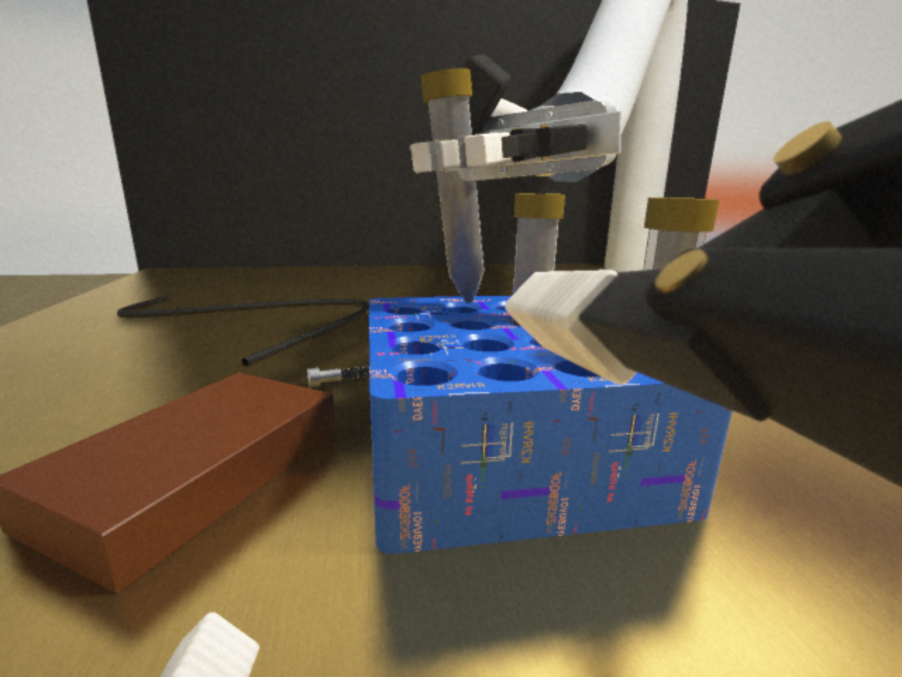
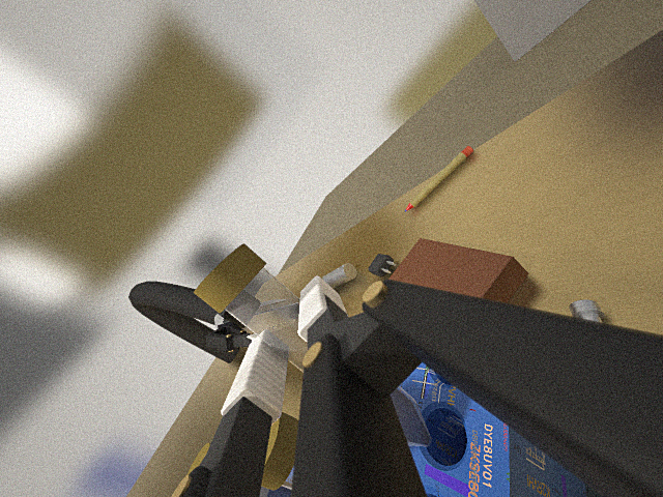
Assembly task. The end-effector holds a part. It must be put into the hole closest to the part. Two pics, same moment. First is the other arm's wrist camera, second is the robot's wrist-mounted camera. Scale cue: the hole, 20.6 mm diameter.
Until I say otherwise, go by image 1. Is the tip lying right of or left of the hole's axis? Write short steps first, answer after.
Tip at (469, 302), hole at (459, 307)
Gap along the axis ≈ 3.6 mm
Pushed straight in, it lands at (469, 308)
Its miss has a component of 9.5 px right
Scale that way ≈ 1.8 px/mm
Offset = 9.5 / 1.8 = 5.3 mm
Answer: right

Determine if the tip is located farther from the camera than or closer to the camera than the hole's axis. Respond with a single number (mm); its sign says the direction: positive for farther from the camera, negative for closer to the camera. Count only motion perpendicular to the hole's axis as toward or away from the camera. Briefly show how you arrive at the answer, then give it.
Image 1: tip at (469, 302), hole at (459, 307)
Image 2: tip at (426, 440), hole at (440, 433)
Let g be the gap along the axis, d the offset away from image 1's camera, and s the offset to the right in image 1
s ≈ 5.3 mm
In image 1 it looks 2.9 mm out along the axis: 0.97 g + 0.25 d = 2.9
In image 2 it looks 4.3 mm out along the axis: 0.59 g - 0.81 d + 0.03 s = 4.3
Solving: g = 3.6 mm, d = -2.5 mm
Answer: -2.5

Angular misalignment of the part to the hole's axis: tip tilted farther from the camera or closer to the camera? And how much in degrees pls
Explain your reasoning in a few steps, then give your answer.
If it were straight, the part would be seen about 76° from end-on
It's seen about 72° from end-on
Its tail end leans 76 - 72 = 4° closer to the camera, so its tip points farther from the camera
Answer: 4° farther
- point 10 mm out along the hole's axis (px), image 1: (460, 289)
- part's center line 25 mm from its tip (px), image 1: (464, 257)
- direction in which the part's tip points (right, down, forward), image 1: [0.12, 0.92, 0.37]
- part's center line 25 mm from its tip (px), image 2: (387, 407)
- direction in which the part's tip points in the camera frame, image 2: [0.71, 0.68, 0.17]
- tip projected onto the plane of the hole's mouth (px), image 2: (432, 443)

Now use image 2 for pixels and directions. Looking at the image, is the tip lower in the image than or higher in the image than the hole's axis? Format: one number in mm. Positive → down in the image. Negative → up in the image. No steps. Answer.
+5.1

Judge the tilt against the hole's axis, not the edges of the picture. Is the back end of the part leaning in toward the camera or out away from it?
away
